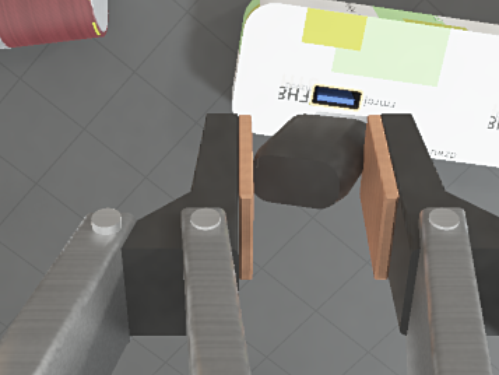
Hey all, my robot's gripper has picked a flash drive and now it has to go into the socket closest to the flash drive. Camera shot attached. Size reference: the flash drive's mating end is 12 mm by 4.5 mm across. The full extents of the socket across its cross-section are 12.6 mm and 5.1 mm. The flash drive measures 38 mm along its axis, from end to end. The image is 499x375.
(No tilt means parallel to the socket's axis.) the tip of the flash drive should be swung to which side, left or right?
left
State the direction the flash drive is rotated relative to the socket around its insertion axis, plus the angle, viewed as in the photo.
counterclockwise, 8°
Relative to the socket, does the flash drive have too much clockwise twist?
No.
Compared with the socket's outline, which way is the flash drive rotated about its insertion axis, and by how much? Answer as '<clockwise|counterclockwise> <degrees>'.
counterclockwise 8
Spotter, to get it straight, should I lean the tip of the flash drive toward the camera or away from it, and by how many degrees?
Toward the camera, 10°
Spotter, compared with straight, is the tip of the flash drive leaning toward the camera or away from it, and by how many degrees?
Away from the camera, 10°
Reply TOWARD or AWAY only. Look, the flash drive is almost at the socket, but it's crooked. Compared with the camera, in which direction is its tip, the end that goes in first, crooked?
AWAY
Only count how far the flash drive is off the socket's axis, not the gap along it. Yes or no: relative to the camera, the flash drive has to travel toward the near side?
No
